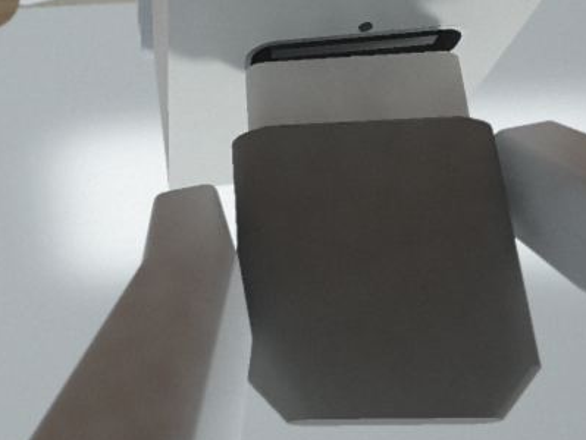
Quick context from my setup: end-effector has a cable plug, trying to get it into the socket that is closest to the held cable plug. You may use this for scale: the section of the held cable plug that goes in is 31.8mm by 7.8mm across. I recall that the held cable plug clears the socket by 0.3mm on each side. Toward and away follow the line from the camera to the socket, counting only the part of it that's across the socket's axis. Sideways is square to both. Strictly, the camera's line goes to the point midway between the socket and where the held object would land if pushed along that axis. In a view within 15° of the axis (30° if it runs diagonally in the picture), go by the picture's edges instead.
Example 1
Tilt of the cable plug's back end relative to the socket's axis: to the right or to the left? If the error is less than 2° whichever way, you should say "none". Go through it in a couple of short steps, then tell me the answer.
Tip at (349, 69)
50 mm back along its center line: (391, 409)
If it were straight, that would be at (426, 407)
The difference has a component of 34.8 px to the left
At about 8.17 px/mm, that's 34.8 / 8.17 = 4.3 mm
Its back end leans asin(4.3 / 50) = 5° that way, so its tip points to the right
Answer: left
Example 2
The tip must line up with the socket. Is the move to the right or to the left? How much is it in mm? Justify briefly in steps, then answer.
Tip at (349, 69), socket at (354, 51)
Gap along the axis ≈ 3.0 mm
Pushed straight in, it lands at (345, 52)
Its miss has a component of 9.3 px to the left
Scale that way ≈ 6.71 px/mm
Offset = 9.3 / 6.71 = 1.4 mm
Answer: right, 1.4 mm
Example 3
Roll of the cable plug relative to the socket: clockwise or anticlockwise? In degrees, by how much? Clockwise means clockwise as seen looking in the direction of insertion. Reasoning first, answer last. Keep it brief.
Across its tip, its midline runs from (245, 75) to (456, 62)
Matched to the socket, that would run from (245, 70) to (454, 67)
So it's rolled about 5° anticlockwise
Answer: anticlockwise, 5°
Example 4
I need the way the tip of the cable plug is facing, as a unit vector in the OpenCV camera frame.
[0.00, -0.91, 0.41]
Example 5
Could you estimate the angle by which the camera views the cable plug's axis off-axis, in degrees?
60°
